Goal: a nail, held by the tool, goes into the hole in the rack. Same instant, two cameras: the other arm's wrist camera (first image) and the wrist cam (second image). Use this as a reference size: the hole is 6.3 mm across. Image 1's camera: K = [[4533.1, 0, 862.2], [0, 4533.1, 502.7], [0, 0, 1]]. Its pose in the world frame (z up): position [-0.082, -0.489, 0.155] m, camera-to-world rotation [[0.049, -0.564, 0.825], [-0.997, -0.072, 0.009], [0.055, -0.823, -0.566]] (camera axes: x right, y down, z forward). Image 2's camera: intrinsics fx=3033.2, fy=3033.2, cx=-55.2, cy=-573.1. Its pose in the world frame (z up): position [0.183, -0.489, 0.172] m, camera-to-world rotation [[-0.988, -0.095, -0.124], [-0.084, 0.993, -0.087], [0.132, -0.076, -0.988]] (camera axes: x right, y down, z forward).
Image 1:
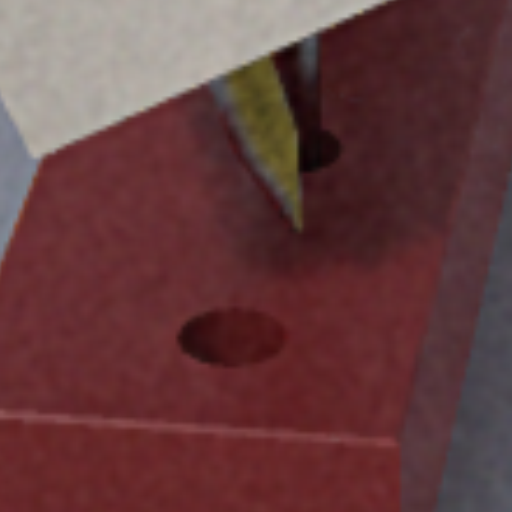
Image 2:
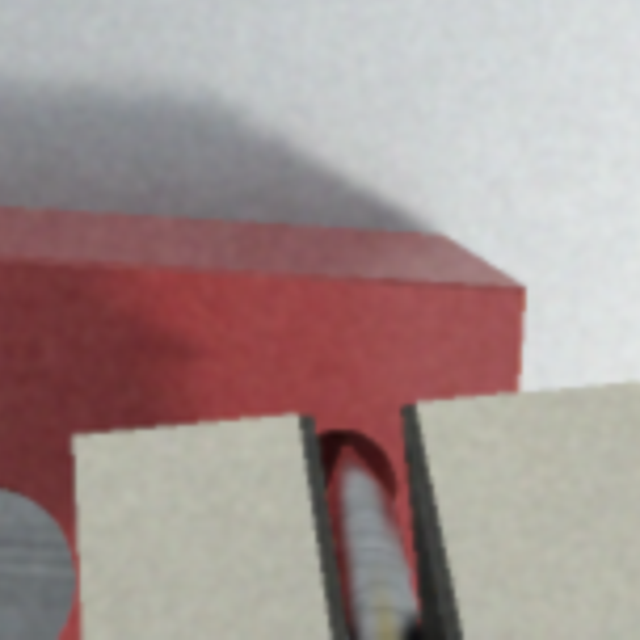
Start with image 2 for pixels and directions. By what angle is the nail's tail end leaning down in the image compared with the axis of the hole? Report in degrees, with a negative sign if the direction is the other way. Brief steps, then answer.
Leading end at [346, 450]
10 mm back along its center line: [368, 570]
If it were straight, that would be at [402, 505]
The difference has a component of 68.4 px down in the image
At about 21.73 px/mm, that's 68.4 / 21.73 = 3.1 mm
Its tail end leans asin(3.1 / 10) = 18° that way, so its leading end points up in the image
Final answer: +18
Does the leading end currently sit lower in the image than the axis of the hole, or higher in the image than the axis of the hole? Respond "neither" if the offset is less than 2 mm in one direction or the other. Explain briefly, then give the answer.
Leading end at [346, 450], hole at [338, 489]
Gap along the axis ≈ 6.6 mm
Pushed straight in, it lands at [314, 418]
Its miss has a component of 72.3 px up in the image
Scale that way ≈ 19.48 px/mm
Offset = 72.3 / 19.48 = 3.7 mm
Final answer: Higher
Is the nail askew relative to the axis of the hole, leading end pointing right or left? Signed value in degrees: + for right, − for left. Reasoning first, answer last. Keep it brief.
Leading end at [346, 450]
10 mm back along its center line: [368, 570]
If it were straight, that would be at [402, 505]
The difference has a component of 31.2 px left
At about 20.62 px/mm, that's 31.2 / 20.62 = 1.5 mm
Its tail end leans asin(1.5 / 10) = 9° that way, so its leading end points right
Final answer: +9
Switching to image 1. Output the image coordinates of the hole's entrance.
[232, 337]
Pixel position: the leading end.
[297, 230]
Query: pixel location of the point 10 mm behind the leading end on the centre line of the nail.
[240, 72]
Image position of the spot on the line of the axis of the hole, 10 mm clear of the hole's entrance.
[228, 188]
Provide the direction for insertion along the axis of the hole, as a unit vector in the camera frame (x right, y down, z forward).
[-0.05, 0.82, 0.57]
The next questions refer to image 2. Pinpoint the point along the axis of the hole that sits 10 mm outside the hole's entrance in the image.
[391, 544]
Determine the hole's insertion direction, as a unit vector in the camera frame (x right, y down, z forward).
[-0.13, 0.08, 0.99]
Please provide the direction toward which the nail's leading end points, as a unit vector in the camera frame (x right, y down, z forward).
[0.03, -0.24, 0.97]
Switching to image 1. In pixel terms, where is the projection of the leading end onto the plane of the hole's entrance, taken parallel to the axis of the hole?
[298, 326]
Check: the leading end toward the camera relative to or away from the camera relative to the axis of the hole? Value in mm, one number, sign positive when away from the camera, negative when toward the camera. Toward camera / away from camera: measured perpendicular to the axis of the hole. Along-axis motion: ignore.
+1.0
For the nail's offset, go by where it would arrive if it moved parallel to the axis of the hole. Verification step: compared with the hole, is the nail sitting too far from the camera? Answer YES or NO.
YES
